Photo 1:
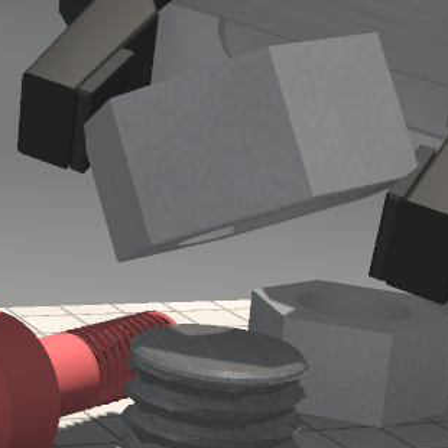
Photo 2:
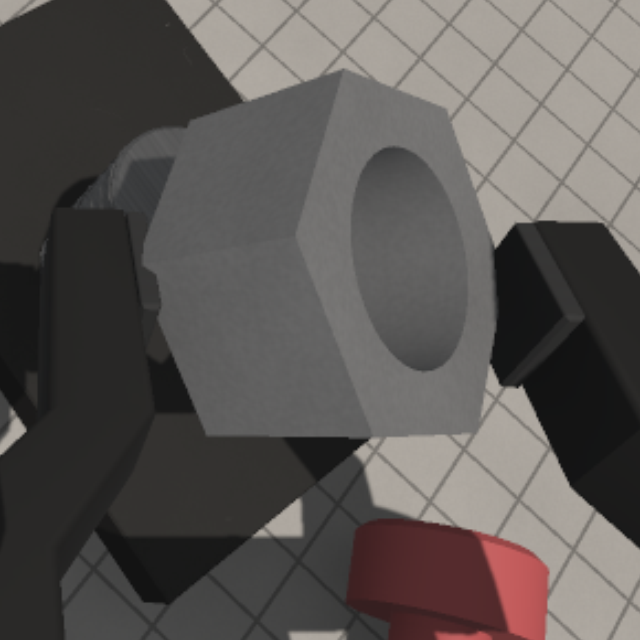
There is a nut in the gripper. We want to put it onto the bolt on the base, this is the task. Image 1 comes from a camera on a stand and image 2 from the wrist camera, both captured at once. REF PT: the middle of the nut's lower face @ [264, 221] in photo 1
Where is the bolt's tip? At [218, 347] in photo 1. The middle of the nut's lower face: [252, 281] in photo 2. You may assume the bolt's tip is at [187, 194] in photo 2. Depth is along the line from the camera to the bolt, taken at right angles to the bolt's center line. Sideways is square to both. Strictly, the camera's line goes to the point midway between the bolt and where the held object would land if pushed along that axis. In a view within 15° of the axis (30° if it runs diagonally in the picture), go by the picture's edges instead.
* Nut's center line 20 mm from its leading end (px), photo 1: [224, 84]
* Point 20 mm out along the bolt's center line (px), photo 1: [233, 198]
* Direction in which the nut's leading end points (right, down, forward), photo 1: [0.26, 0.96, -0.13]
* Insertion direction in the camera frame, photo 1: [-0.07, 0.98, 0.19]
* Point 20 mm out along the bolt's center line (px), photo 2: [257, 132]
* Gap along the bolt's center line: 14.0 mm
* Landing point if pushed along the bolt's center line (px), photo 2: [201, 311]
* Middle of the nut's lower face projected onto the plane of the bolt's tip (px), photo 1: [253, 317]
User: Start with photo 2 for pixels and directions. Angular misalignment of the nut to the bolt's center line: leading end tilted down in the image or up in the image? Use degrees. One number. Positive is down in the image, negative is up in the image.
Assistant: -21
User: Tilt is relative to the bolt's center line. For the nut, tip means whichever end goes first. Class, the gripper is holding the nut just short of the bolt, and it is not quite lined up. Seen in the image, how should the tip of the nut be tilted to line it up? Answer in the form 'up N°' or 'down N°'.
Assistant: down 21°
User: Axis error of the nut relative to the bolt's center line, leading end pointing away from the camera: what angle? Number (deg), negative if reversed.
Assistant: -16
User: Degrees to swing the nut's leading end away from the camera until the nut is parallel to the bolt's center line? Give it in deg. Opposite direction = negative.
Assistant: 16
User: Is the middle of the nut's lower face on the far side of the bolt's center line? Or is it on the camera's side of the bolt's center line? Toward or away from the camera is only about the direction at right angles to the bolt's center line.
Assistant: Camera's side
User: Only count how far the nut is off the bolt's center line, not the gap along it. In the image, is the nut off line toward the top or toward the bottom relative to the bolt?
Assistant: Toward the bottom
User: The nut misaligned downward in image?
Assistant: Yes
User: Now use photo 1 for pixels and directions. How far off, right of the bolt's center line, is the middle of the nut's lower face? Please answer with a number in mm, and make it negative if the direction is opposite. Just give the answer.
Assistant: 4.3
